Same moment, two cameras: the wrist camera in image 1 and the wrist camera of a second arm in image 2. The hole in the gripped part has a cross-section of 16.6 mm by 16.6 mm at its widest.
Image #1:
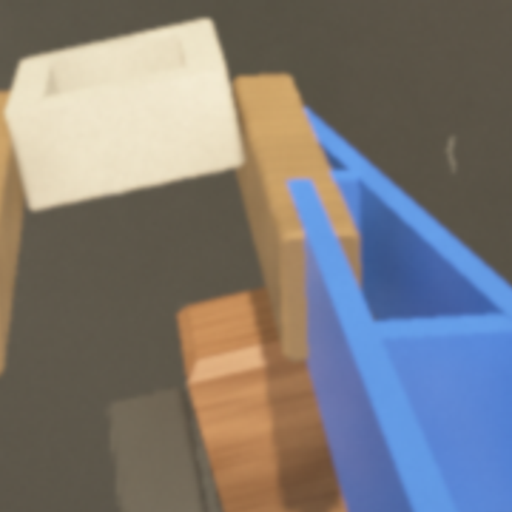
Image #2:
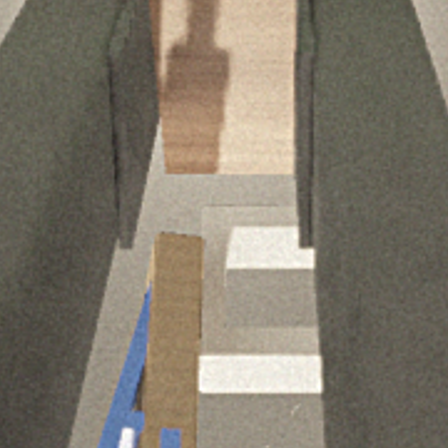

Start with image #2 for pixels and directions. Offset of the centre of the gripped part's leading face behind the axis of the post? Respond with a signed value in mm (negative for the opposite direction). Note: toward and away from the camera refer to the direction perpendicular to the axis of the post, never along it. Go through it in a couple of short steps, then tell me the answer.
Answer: Image #2: leading end at x=282, y=275, post at x=231, y=137
Image #1: leading end at x=136, y=153, post at x=240, y=320
Let g be the gap along the axis, d the offset away from image #2's camera, and s the offset to the right in image #2
s ≈ 6.8 mm
In image #2 it looks 20.5 mm out along the axis: 0.69 g - 0.72 d + 0.02 s = 20.5
In image #1 it looks 21.5 mm out along the axis: 0.85 g + 0.53 d + 0.02 s = 21.5
Solving: g = 26.8 mm, d = -2.6 mm
Answer: -2.6

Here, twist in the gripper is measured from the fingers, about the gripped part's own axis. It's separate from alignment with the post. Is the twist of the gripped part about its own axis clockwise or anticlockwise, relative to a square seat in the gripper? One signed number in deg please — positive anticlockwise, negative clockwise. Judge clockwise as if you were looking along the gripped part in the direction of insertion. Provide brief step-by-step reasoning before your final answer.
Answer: Across its leading end, its midline runs from x=197, y=275 to x=366, y=276
Square in the fingers, that would run from x=197, y=274 to x=366, y=277
So it's rolled about 1° clockwise
Answer: -1

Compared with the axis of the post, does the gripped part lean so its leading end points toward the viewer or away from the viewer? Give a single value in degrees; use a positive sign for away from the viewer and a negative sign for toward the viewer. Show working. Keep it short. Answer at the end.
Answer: Leading end at x=282, y=275
10 mm back along its center line: x=279, y=310
If it were straight, that would be at x=281, y=316
The difference has a component of 5.7 px away from the viewer
At about 5.55 px/mm, that's 5.7 / 5.55 = 1.0 mm
Its rear end leans asin(1.0 / 10) = 6° that way, so its leading end points toward the viewer
Answer: -6

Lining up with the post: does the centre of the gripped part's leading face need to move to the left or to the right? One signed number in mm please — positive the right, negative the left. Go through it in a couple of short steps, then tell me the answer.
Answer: Leading end at x=282, y=275, post at x=231, y=137
Gap along the axis ≈ 26.8 mm
Pushed straight on, it lands at x=283, y=150
Its miss has a component of 51.9 px to the right
Scale that way ≈ 7.59 px/mm
Offset = 51.9 / 7.59 = 6.8 mm
Answer: -6.8
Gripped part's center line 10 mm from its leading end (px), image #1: x=117, y=74
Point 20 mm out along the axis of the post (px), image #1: x=202, y=180
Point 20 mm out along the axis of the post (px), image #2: x=234, y=233
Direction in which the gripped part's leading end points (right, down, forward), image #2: [0.03, -0.69, -0.73]
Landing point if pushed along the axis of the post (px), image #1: x=189, y=343

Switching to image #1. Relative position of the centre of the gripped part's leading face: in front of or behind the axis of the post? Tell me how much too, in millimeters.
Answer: In front, 2.1 mm

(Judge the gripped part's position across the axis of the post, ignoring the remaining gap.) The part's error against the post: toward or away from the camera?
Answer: Toward
